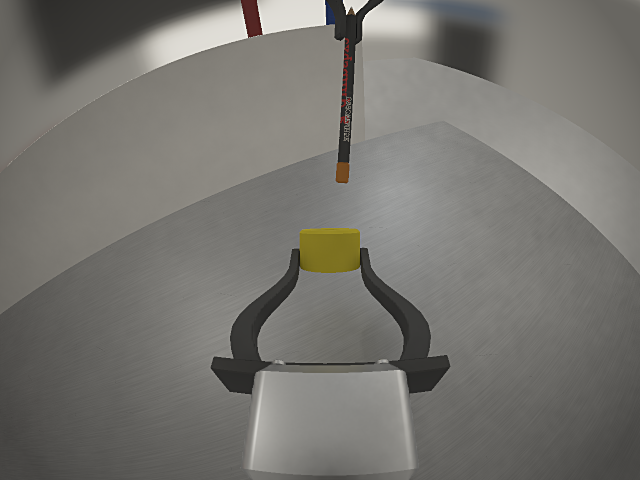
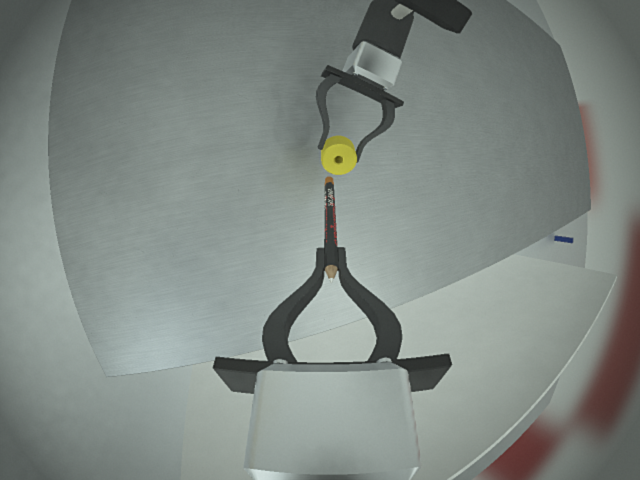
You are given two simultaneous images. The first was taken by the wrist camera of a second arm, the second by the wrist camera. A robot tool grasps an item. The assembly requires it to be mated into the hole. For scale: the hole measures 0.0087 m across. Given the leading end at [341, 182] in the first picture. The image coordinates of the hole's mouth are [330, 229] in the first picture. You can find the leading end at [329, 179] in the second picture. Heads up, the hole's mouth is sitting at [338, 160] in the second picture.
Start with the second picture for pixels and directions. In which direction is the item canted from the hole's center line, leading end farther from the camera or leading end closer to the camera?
Farther
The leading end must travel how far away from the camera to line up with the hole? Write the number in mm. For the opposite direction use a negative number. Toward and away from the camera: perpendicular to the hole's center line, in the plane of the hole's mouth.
-4.0
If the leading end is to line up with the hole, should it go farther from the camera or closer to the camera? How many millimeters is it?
4.0 mm closer
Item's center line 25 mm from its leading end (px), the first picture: [344, 142]
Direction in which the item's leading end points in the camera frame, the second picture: [0.02, -0.60, 0.80]
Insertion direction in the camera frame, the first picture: [0.02, 1.00, 0.09]
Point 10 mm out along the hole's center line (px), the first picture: [330, 212]
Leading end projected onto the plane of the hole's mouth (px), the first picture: [342, 228]
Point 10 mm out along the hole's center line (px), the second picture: [339, 165]
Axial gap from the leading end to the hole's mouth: 28.1 mm
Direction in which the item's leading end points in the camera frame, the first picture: [-0.06, 0.97, 0.23]
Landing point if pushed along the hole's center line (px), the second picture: [328, 164]
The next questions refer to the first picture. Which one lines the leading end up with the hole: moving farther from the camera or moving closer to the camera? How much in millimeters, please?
8.8 mm closer
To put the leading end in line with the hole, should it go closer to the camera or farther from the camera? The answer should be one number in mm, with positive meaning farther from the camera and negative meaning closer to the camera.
-8.8
